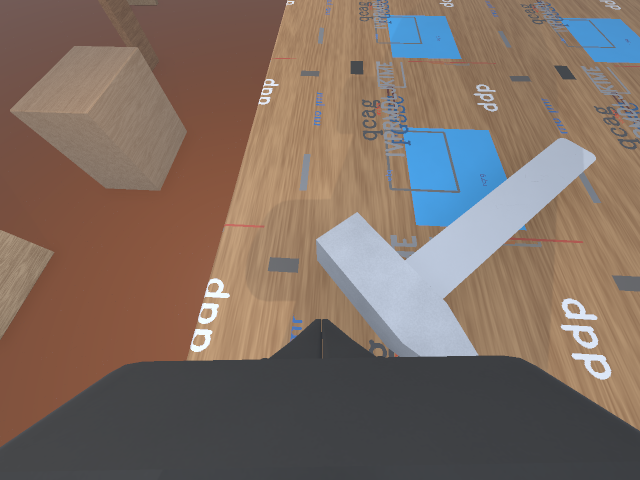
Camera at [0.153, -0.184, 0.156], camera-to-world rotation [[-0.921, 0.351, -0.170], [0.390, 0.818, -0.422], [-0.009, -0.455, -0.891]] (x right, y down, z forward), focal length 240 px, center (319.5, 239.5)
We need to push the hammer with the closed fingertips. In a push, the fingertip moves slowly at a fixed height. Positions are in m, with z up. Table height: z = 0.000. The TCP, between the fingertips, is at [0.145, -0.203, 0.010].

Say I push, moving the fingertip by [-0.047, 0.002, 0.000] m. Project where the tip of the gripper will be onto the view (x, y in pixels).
[393, 293]

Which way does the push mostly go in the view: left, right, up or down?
right

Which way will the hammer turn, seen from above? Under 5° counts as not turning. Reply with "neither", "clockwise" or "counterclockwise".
neither

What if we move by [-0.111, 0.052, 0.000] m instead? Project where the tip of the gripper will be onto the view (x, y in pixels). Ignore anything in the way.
[536, 330]

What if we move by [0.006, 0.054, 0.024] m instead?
[360, 449]

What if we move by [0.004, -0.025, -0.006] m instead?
[301, 287]
